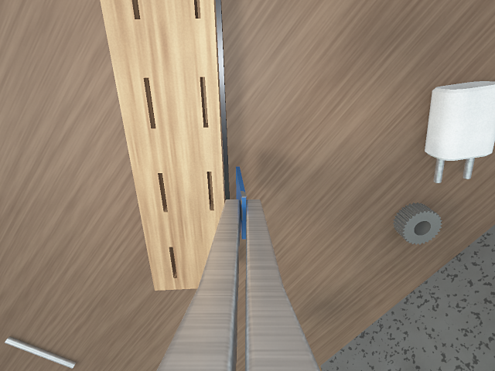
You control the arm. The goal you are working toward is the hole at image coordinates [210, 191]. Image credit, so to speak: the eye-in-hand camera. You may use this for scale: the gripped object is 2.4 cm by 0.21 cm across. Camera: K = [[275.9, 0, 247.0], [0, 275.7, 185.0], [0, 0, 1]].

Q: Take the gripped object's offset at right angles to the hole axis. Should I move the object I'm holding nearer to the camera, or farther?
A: I should move it farther.
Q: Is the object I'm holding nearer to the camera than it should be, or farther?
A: It's nearer than it should be.
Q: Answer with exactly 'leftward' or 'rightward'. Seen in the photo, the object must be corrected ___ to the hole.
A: leftward
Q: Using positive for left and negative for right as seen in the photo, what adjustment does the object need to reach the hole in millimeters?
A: +15.2 mm
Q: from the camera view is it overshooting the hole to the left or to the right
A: to the right
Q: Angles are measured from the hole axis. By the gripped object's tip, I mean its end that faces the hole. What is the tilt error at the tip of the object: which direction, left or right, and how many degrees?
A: Left, 5°
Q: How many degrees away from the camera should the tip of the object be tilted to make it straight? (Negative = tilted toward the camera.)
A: 6°
